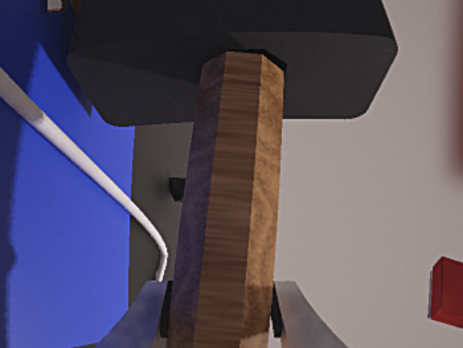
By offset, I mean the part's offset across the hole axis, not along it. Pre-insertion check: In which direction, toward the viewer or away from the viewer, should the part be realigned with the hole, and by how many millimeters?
Away from the viewer, 2 mm

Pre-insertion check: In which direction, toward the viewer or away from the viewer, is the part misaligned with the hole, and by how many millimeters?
Toward the viewer, 2 mm

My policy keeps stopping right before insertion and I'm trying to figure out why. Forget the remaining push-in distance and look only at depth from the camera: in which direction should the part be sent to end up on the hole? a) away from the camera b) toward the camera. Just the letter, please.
a

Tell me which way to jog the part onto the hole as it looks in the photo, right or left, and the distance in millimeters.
Right, 2 millimeters

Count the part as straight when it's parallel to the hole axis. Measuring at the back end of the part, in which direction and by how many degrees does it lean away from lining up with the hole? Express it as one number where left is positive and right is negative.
+7°

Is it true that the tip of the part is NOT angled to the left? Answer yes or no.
yes
